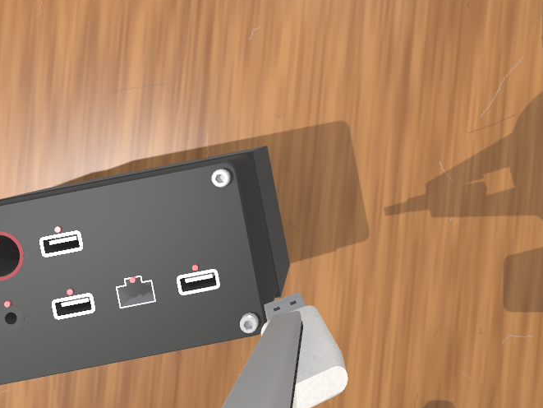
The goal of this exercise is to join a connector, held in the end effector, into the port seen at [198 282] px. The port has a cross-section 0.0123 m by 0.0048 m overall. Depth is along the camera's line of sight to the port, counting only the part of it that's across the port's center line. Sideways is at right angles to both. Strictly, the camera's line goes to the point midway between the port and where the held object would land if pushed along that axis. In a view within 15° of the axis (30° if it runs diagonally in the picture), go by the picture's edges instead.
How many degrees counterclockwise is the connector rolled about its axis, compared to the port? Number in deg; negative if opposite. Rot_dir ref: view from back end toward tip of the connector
0

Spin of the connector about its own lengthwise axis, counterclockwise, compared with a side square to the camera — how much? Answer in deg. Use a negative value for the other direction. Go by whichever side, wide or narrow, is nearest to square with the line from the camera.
-9

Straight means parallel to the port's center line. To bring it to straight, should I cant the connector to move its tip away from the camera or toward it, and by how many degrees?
Tip toward the camera, 12°

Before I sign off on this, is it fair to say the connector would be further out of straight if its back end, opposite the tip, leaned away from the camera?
No

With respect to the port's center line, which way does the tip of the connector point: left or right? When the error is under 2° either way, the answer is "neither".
left

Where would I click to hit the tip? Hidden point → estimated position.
(283, 304)

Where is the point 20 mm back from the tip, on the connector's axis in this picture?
(296, 339)

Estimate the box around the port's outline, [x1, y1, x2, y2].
[179, 271, 216, 292]

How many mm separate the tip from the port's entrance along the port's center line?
5 mm

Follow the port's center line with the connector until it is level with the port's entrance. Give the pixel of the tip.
(285, 295)

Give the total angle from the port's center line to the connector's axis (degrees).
19
